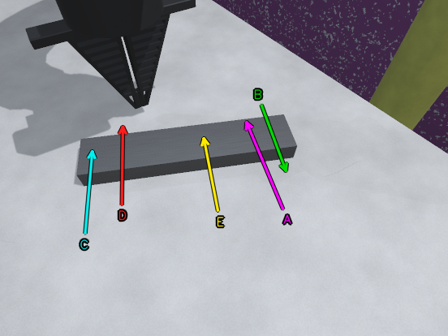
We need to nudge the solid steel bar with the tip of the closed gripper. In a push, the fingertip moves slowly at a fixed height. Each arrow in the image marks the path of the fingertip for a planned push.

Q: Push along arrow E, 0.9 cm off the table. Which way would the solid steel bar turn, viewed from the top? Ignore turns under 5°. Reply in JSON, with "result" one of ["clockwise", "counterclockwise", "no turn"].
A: {"result": "counterclockwise"}
